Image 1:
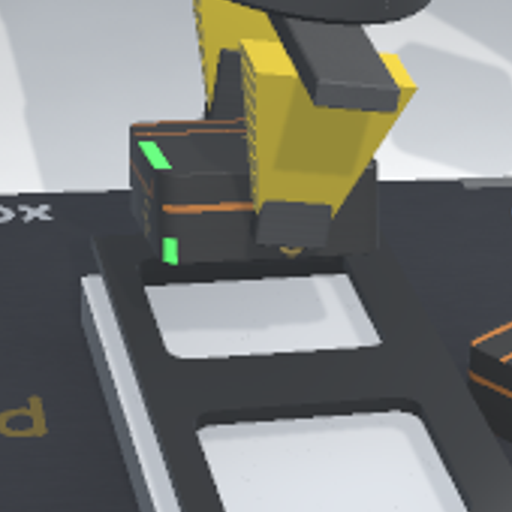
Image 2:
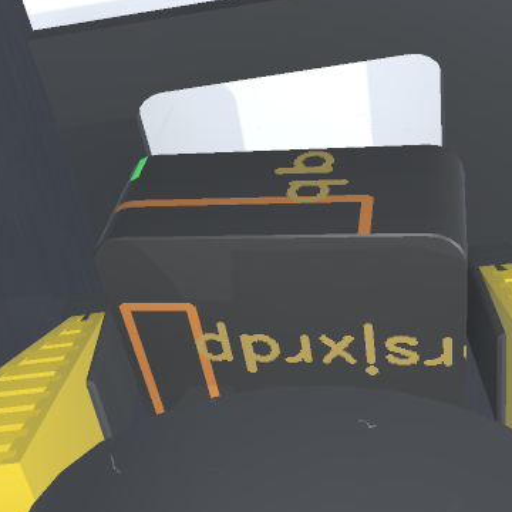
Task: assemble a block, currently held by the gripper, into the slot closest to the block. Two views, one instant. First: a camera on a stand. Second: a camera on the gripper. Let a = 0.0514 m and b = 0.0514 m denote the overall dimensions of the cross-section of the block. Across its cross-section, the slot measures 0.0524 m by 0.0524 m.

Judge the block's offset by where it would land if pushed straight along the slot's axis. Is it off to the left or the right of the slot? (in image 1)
left

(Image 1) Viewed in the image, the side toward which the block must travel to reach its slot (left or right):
Right

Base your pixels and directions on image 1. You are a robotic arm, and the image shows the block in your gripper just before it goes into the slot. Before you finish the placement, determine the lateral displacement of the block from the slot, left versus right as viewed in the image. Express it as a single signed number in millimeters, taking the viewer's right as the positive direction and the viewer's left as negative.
-2 mm

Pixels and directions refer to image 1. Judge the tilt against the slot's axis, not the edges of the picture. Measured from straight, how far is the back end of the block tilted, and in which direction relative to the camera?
10°, away from the camera

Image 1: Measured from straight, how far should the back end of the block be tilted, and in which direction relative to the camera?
10°, toward the camera

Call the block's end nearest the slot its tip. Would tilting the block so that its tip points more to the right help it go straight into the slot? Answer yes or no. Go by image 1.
no

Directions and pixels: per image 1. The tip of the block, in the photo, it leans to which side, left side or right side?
right

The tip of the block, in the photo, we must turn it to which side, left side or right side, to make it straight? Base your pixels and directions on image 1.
left
